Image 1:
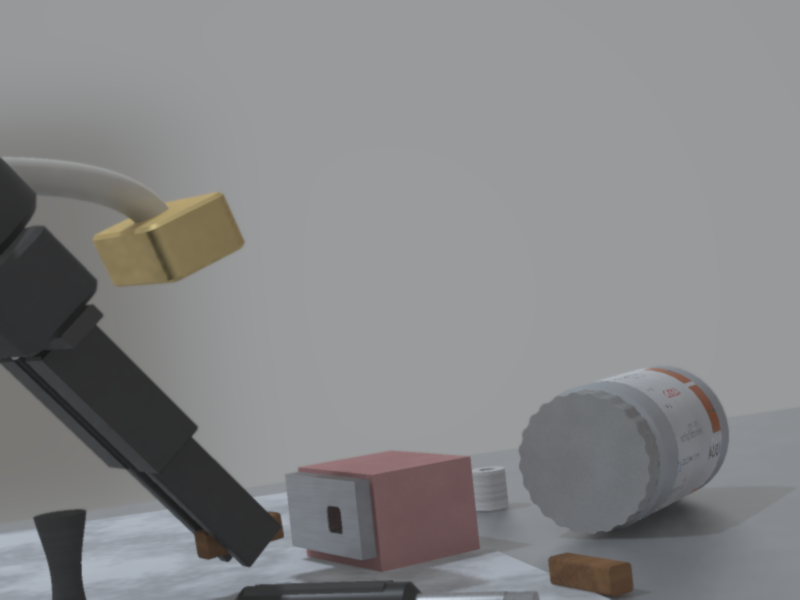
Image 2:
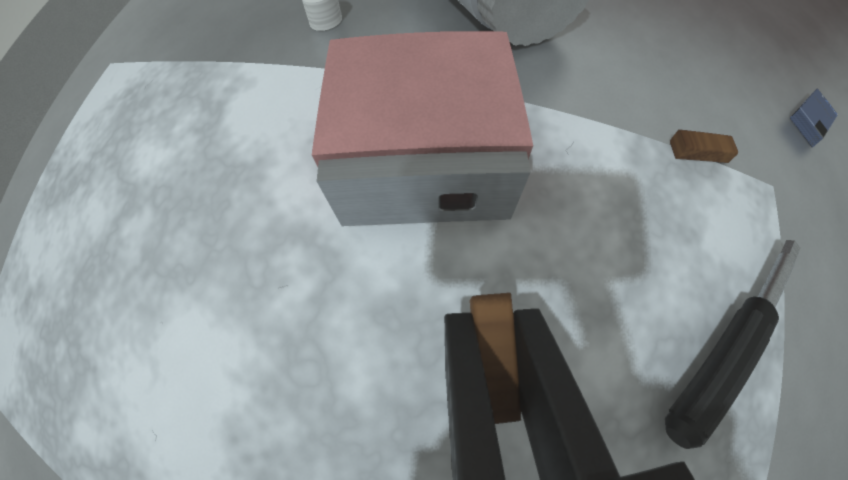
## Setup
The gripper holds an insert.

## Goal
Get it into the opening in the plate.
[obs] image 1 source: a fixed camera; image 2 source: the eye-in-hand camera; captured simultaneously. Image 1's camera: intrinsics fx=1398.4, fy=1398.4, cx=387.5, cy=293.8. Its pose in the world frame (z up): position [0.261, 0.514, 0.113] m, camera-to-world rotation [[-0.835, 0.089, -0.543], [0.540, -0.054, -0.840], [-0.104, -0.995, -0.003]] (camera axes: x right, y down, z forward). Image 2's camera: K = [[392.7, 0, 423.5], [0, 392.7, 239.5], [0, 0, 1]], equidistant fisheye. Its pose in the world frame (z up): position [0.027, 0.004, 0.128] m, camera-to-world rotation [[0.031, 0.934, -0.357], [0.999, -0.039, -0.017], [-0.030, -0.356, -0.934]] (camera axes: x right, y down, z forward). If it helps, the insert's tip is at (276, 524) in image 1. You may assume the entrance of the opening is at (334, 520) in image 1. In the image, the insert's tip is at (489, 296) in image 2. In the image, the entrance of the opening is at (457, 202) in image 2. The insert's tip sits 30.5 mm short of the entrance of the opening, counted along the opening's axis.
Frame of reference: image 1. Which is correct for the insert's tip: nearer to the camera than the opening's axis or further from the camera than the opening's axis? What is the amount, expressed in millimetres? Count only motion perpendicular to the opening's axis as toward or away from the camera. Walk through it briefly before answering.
Image 1: leading end at (276, 524), opening at (334, 520)
Image 2: leading end at (489, 296), opening at (457, 202)
Let g be the gap along the axis, d the offset away from image 1's camera, and s the offset downward in image 1
s ≈ -3.0 mm
In image 1 it looks 23.0 mm out along the axis: 0.87 g + 0.49 d = 23.0
In image 2 it looks 6.9 mm across the axis (right is positive): -1.0 d + 0.1 s = 6.9
Solving: g = 30.5 mm, d = -7.2 mm
Answer: 7.2 mm nearer
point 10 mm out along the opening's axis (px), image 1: (313, 524)
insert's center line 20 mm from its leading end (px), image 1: (231, 537)
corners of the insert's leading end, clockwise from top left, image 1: (267, 510), (280, 512), (284, 538), (271, 536)
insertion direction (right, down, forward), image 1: [0.84, -0.09, 0.54]
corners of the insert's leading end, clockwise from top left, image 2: (472, 295), (512, 292), (505, 298), (469, 301)
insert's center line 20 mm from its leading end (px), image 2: (495, 371)
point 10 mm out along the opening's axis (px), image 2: (459, 232)
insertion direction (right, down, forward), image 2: [-0.03, -0.93, 0.36]
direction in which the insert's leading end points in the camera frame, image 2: [-0.06, -0.95, 0.30]
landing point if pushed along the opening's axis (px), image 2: (480, 195)
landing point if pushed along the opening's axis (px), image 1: (341, 511)
